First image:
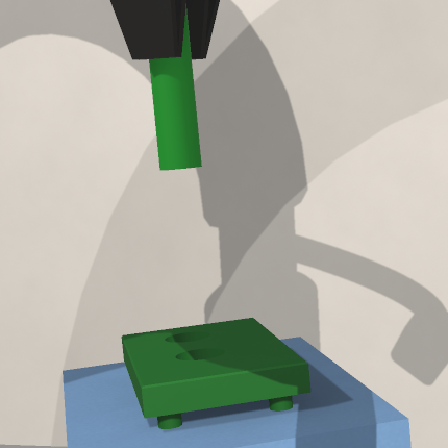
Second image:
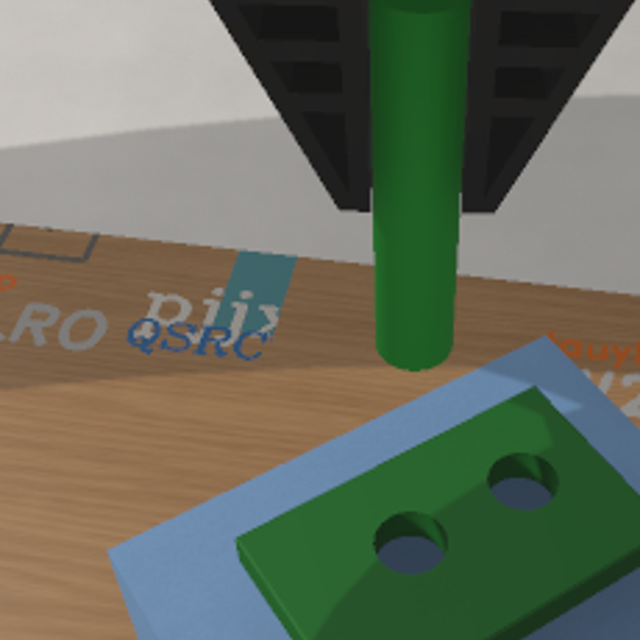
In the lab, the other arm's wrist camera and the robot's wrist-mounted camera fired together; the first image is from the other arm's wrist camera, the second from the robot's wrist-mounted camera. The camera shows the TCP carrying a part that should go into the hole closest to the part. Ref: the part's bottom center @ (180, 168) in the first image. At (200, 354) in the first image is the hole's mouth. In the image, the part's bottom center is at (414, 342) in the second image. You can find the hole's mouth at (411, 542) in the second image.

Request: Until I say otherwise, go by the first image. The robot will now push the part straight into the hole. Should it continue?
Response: Yes. It's lined up and straight, so slide it straight in.
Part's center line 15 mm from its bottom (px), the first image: (174, 101)
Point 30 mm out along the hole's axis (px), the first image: (187, 222)
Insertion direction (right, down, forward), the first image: [0.09, 0.99, 0.06]
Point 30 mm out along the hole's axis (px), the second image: (412, 410)
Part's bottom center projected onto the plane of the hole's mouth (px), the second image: (411, 540)
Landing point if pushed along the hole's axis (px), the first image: (199, 354)
